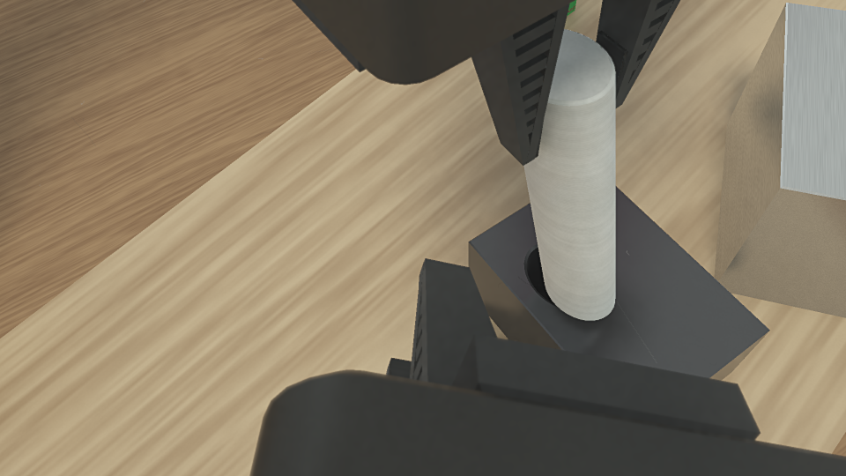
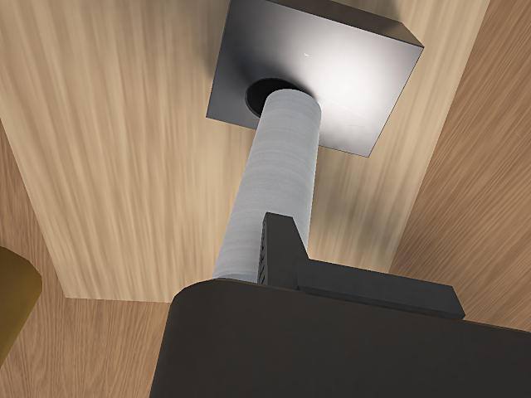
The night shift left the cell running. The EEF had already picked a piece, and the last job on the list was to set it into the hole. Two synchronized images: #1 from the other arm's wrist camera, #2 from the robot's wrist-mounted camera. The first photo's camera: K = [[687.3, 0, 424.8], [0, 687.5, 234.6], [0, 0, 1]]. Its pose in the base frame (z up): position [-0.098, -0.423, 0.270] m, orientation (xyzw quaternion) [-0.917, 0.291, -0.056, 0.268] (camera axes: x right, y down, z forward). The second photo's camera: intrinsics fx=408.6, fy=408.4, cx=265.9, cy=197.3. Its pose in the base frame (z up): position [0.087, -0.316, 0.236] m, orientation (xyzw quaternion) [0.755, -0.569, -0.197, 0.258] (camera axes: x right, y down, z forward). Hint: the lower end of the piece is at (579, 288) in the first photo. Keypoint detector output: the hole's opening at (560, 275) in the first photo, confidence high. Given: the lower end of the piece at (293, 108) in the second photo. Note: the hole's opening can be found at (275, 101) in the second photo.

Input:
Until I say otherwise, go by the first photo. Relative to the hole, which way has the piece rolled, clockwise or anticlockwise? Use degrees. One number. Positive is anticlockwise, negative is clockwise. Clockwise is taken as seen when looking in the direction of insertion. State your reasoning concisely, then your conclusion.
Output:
Across its tip, its midline runs from (558, 305) to (599, 272)
Matched to the hole, that would run from (558, 304) to (599, 273)
So it's rolled about 1° anticlockwise
Final answer: 1

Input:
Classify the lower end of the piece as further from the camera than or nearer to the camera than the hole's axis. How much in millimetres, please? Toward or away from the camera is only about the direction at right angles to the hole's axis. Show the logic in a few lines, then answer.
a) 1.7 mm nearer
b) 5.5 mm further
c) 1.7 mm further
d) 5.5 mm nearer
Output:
The first photo: tip at (579, 288), hole at (560, 275)
The second photo: tip at (293, 108), hole at (275, 101)
Let g be the gap along the axis, d the offset away from the first photo's camera, and s the offset to the right in the first photo
s ≈ 7.7 mm
In the first photo it looks -3.3 mm out along the axis: 0.49 g + 0.87 d - 0.03 s = -3.3
In the second photo it looks 4.0 mm out along the axis: 0.42 g - 0.86 d - 0.28 s = 4.0
Solving: g = 3.5 mm, d = -5.5 mm
Final answer: d

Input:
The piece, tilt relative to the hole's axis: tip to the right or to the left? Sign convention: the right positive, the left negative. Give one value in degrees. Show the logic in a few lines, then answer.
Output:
Tip at (579, 288)
50 mm back along its center line: (572, 211)
If it were straight, that would be at (602, 212)
The difference has a component of 29.3 px to the left
At about 3.4 px/mm, that's 29.3 / 3.4 = 8.6 mm
Its rear end leans asin(8.6 / 50) = 10° that way, so its tip points to the right
Final answer: 10

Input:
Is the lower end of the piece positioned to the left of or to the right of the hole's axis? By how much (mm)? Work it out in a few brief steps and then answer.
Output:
Tip at (579, 288), hole at (560, 275)
Gap along the axis ≈ 3.4 mm
Pushed straight in, it lands at (578, 293)
Its miss has a component of 21.4 px to the right
Scale that way ≈ 2.78 px/mm
Offset = 21.4 / 2.78 = 7.7 mm
Final answer: 7.7 mm right
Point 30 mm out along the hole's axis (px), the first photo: (570, 232)
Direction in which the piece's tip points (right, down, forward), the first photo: [0.23, 0.53, 0.82]
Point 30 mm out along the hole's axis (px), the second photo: (276, 129)
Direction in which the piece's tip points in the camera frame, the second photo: [0.15, -0.68, 0.72]
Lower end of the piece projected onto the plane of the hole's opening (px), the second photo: (293, 105)
